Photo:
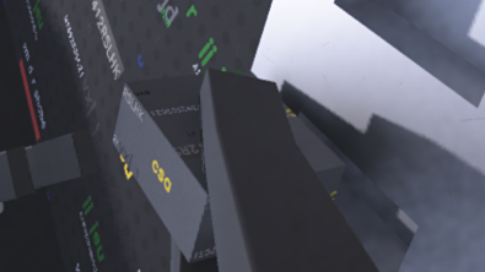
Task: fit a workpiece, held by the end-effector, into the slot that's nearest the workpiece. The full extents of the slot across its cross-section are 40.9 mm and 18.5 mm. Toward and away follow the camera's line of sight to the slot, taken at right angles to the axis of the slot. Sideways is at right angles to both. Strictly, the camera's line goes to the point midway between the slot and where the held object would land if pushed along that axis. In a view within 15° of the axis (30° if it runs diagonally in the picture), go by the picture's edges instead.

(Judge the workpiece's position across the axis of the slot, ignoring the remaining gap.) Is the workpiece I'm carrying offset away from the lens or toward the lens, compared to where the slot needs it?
It's offset away from the lens.

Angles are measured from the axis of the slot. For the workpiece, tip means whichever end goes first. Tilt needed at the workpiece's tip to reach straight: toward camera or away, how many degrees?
Away, 1.6°

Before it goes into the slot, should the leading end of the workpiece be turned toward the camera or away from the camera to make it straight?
away

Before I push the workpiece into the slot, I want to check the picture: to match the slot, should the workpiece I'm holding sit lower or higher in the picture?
lower

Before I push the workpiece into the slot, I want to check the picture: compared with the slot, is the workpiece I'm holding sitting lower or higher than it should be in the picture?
higher

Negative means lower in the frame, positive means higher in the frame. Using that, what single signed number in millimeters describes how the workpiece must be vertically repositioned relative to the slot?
-14.4 mm
